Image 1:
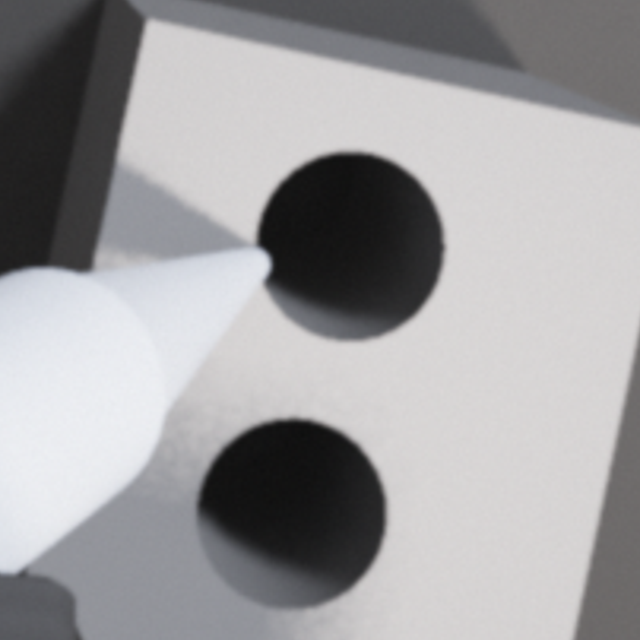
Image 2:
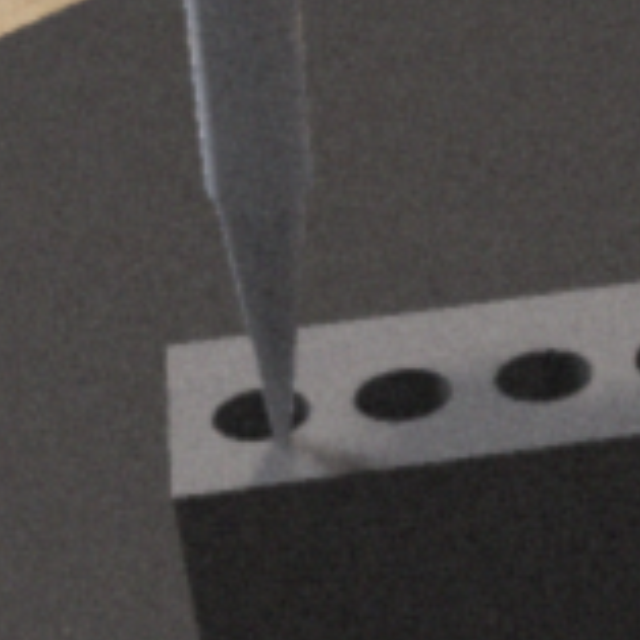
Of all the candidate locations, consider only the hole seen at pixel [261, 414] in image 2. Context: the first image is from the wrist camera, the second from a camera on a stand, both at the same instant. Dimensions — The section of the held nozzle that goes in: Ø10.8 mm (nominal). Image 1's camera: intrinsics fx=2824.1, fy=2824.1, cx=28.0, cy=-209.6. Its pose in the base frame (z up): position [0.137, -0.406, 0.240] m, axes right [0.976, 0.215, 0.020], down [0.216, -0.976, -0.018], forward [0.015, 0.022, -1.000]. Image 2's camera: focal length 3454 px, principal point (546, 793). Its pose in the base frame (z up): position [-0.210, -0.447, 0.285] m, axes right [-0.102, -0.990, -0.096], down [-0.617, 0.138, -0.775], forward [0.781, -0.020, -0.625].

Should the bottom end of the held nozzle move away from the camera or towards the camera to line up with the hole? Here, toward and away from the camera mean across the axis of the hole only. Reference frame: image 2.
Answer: Away
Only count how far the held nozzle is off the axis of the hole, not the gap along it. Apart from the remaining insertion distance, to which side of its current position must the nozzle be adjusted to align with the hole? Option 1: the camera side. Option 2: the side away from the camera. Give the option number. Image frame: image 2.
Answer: 2
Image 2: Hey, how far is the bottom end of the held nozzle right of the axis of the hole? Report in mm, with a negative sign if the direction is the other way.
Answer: +2.2
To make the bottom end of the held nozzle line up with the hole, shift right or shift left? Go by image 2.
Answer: Left
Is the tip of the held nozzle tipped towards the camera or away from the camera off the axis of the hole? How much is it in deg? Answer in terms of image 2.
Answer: 18° away
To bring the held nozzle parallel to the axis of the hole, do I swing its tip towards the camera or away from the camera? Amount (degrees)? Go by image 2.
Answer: 18° towards
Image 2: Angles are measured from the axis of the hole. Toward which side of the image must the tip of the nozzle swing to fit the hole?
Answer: Right
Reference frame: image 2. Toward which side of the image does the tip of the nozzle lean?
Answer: Left
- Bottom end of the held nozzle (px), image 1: (252, 264)
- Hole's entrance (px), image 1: (350, 246)
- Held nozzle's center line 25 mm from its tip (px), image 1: (155, 324)
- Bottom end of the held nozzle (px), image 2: (282, 434)
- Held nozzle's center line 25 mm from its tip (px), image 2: (270, 302)
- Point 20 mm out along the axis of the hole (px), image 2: (237, 278)
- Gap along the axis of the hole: 0.5 mm
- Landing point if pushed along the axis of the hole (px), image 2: (283, 437)
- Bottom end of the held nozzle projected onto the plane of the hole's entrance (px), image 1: (252, 263)
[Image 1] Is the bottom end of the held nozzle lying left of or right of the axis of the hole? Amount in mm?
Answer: 6.6 mm left
